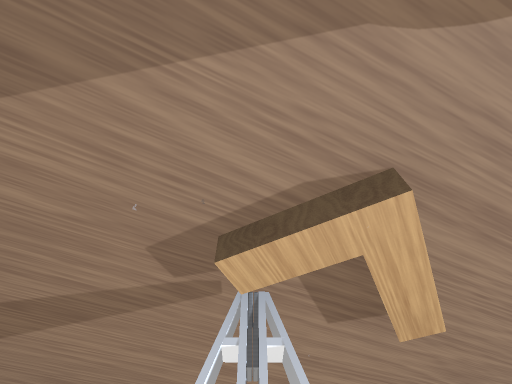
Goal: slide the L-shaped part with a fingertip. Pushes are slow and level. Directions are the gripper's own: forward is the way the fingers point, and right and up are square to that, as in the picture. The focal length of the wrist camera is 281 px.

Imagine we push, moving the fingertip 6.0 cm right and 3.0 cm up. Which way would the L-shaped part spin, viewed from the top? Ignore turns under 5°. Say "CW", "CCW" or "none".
none

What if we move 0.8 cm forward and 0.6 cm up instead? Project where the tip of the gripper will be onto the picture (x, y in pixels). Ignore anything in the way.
[253, 275]

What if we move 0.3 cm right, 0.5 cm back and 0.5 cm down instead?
[258, 314]

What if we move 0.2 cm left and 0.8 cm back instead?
[247, 313]
